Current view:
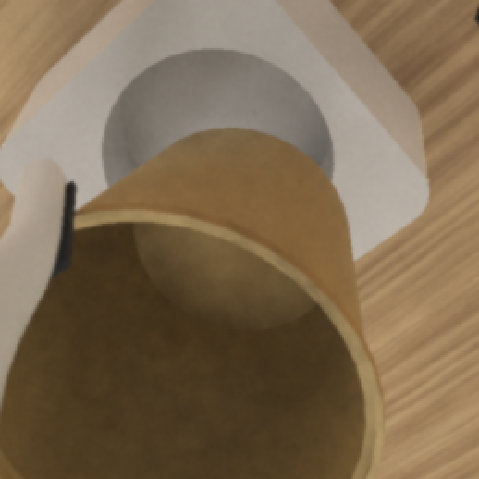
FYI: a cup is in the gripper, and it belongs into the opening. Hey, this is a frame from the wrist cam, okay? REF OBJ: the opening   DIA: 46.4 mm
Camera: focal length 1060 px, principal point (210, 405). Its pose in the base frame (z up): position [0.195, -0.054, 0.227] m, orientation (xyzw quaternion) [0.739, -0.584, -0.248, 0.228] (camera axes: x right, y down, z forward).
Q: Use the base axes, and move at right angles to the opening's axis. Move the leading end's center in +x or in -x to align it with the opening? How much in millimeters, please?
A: -x, 1 mm

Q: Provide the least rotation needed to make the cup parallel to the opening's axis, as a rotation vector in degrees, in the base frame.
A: [7, -2, 0]

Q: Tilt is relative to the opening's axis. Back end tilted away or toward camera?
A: toward

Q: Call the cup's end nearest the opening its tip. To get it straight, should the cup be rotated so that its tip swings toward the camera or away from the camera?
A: Toward the camera

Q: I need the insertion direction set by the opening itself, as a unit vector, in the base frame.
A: [0.00, 0.00, -1.00]
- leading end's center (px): (237, 236)
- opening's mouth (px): (216, 163)
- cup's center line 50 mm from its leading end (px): (169, 392)
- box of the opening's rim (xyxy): [102, 49, 334, 264]
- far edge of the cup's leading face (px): (218, 328)
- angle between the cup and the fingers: 17°
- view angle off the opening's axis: 27°
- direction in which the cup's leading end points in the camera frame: [0.21, -0.57, 0.79]
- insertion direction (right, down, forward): [0.10, -0.63, 0.77]
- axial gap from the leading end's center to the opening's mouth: 27 mm
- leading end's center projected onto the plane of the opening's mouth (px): (248, 167)
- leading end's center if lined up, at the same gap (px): (202, 232)
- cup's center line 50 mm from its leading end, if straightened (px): (209, 412)
